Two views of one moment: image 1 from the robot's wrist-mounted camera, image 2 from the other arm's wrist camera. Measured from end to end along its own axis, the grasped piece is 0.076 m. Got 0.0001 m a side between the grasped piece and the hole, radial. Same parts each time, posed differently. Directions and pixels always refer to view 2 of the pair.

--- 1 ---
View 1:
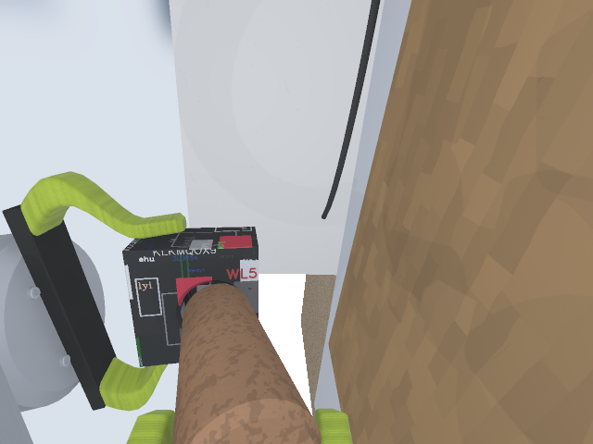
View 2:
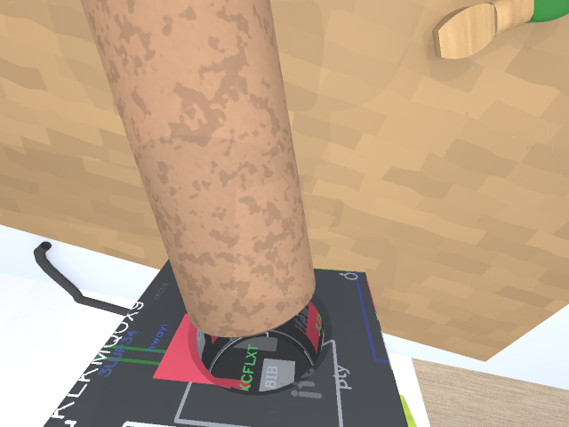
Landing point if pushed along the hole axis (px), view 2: (255, 312)
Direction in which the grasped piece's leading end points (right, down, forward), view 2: [0.17, 0.94, 0.30]

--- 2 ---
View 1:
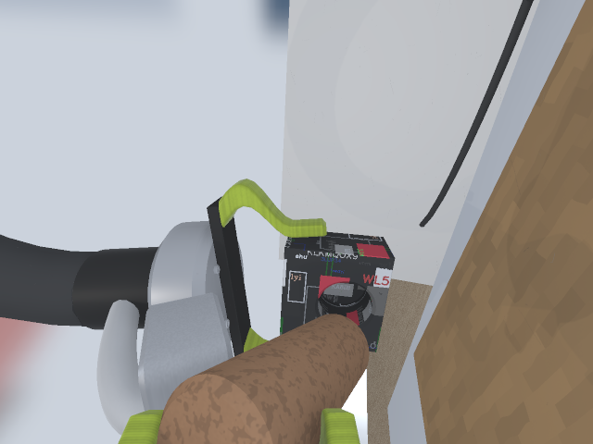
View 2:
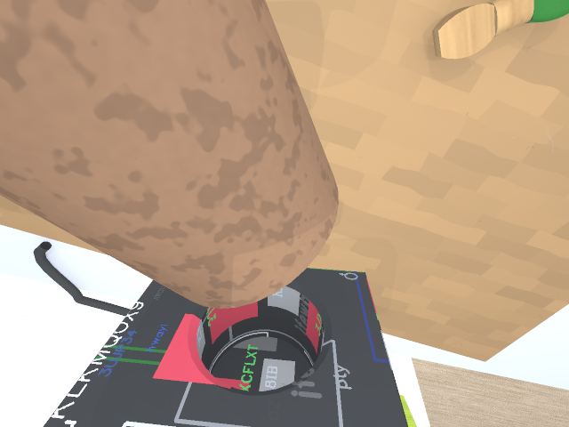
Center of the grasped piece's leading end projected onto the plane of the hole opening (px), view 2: (256, 344)
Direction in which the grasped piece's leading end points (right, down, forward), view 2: [0.40, 0.58, 0.71]

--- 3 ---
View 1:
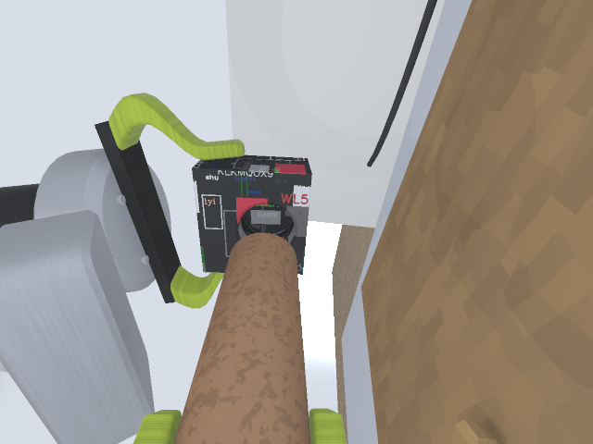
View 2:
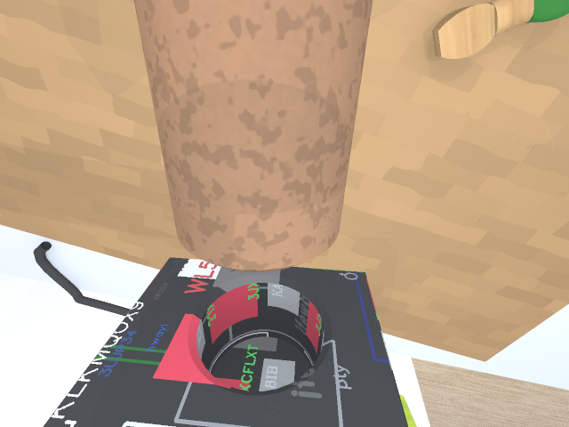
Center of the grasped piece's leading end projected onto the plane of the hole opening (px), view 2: (261, 321)
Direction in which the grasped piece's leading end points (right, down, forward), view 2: [-0.03, 0.88, 0.47]

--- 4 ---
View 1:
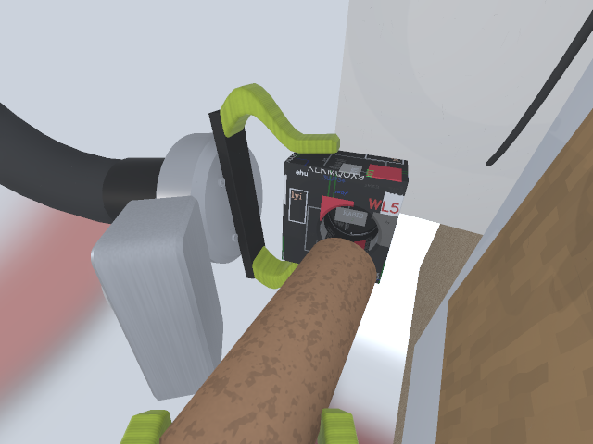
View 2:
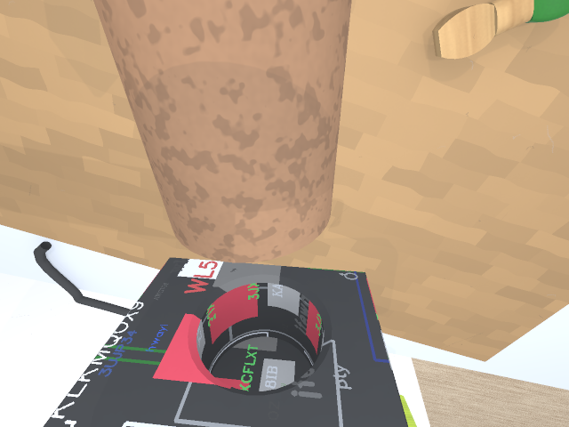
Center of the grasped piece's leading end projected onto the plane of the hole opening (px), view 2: (256, 314)
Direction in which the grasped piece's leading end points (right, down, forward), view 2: [0.02, 0.81, 0.59]

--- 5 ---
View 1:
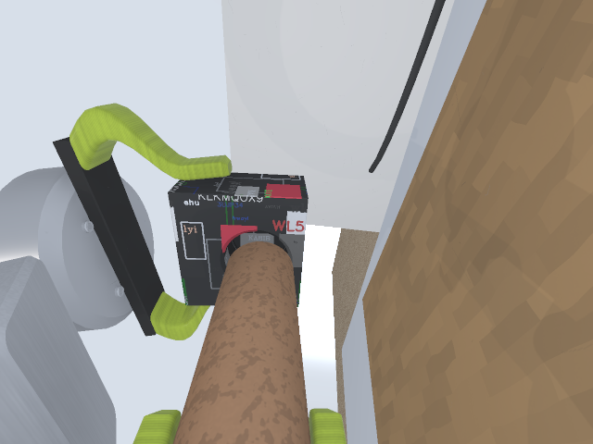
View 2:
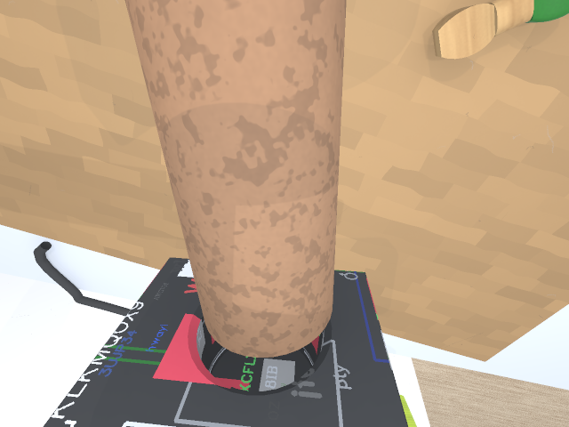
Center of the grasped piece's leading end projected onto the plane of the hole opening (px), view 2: (269, 315)
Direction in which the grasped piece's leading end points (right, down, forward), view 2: [0.05, 0.89, 0.45]

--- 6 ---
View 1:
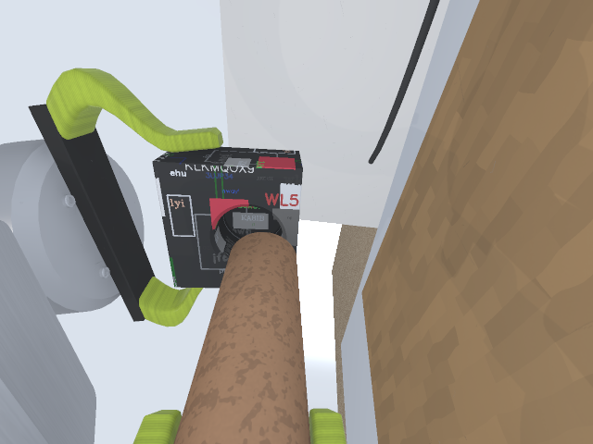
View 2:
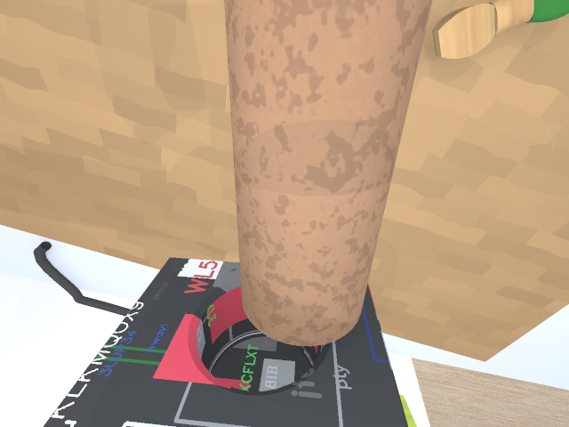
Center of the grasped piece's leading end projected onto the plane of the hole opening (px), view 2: (300, 303)
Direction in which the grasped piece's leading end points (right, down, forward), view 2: [-0.03, 0.88, 0.47]
